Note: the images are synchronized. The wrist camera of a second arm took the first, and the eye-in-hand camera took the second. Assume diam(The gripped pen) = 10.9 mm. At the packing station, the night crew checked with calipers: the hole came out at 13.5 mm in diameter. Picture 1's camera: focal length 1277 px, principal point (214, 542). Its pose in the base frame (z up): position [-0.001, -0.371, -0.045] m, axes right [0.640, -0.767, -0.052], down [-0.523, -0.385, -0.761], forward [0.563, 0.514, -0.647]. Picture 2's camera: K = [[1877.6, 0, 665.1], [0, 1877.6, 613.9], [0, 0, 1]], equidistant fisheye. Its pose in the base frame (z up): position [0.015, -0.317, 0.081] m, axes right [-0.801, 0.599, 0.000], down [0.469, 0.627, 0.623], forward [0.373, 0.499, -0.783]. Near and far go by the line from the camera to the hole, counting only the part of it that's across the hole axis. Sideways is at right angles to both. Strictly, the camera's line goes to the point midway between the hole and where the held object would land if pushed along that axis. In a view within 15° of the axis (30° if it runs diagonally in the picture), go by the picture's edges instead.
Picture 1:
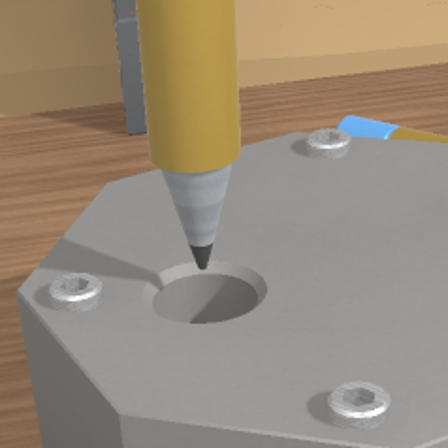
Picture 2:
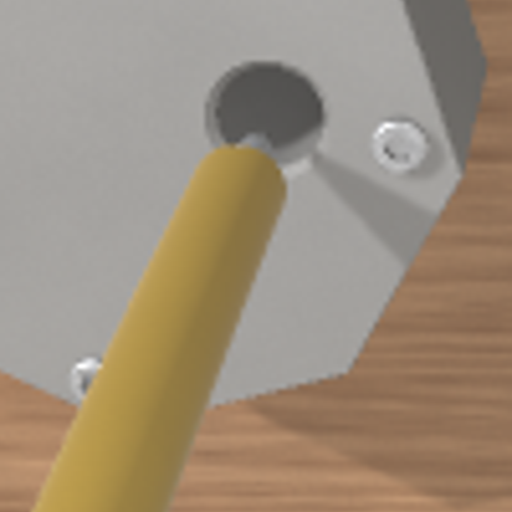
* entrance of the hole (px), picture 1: (204, 291)
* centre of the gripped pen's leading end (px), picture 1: (202, 267)
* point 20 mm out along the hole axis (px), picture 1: (194, 138)
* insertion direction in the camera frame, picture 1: [0.05, 0.76, 0.65]
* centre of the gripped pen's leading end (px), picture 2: (263, 134)
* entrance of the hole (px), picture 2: (268, 121)
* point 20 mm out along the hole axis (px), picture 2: (235, 192)
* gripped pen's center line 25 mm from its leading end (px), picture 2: (221, 228)
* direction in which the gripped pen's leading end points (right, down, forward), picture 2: [0.00, -0.62, 0.78]
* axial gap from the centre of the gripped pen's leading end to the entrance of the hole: 0.31 cm
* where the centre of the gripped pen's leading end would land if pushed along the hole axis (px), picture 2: (268, 123)
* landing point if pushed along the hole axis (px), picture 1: (204, 289)
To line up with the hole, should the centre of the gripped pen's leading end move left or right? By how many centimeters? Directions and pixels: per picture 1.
0.01 cm right
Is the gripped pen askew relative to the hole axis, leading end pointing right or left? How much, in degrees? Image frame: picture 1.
0°
